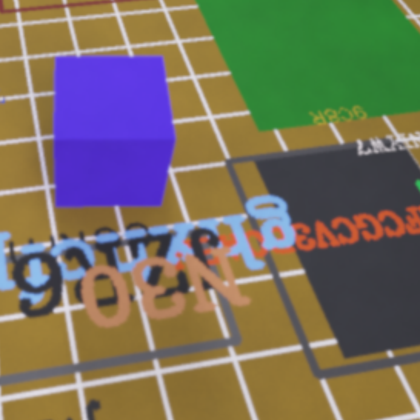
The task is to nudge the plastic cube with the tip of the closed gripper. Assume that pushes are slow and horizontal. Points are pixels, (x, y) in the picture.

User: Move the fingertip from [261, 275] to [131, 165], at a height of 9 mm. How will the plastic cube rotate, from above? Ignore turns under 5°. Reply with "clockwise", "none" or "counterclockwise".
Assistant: none
